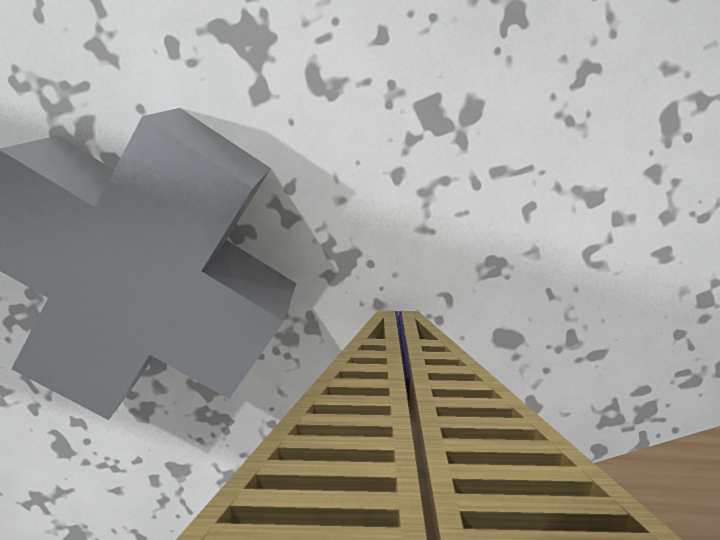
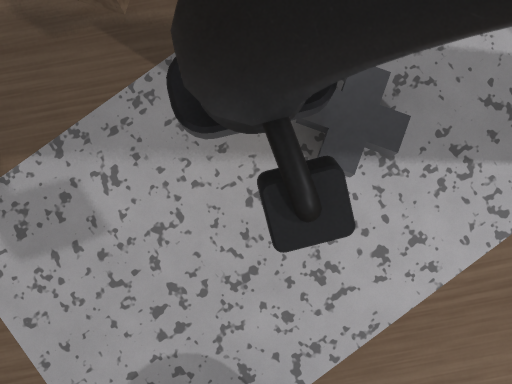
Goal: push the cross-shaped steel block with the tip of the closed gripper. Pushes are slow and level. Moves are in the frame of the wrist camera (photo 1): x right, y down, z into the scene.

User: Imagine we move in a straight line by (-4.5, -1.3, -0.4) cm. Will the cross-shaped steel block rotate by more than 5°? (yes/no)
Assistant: no
